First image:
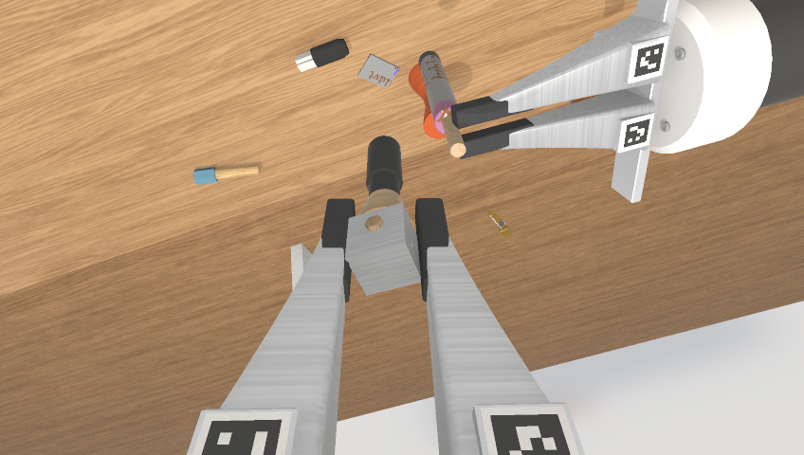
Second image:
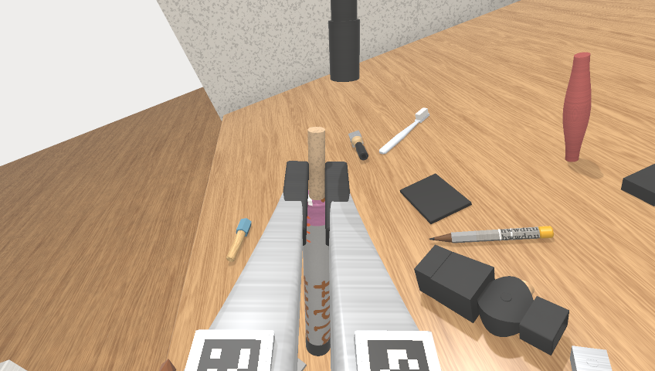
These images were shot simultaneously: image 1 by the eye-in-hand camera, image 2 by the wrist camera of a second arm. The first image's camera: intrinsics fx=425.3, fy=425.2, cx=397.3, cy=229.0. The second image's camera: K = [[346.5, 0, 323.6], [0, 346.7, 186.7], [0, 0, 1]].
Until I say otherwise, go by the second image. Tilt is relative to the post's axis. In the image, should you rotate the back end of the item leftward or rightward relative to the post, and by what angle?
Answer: Rightward, 3°

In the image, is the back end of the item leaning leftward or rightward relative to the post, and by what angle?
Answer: Leftward, 3°

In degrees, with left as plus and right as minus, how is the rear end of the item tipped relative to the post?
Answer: +3°

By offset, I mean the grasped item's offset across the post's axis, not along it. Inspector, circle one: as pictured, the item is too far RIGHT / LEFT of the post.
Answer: Right

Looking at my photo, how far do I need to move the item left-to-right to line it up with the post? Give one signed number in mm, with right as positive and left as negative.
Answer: -11.7 mm

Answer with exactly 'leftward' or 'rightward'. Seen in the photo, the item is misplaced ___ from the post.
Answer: rightward

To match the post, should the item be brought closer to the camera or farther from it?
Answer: Closer

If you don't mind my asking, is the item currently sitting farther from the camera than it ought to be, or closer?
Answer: farther
